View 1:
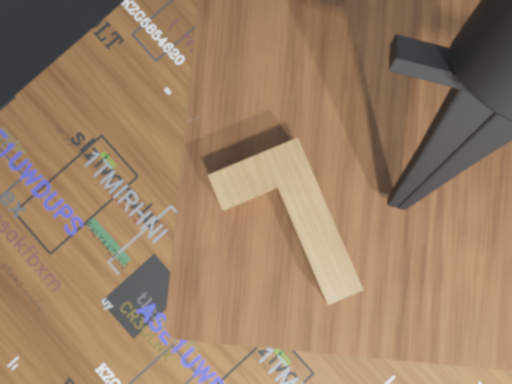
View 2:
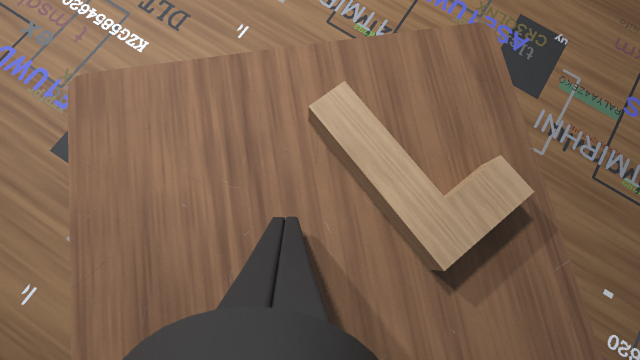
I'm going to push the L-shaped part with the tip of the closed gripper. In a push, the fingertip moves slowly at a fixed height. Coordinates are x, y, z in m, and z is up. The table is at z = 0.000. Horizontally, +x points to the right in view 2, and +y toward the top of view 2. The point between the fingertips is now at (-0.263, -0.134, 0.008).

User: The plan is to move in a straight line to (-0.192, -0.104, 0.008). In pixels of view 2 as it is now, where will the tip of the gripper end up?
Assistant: (426, 165)

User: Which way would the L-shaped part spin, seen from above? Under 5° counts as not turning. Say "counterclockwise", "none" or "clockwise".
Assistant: clockwise

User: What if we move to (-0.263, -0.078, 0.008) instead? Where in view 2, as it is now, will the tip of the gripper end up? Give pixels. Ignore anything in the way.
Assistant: (287, 116)
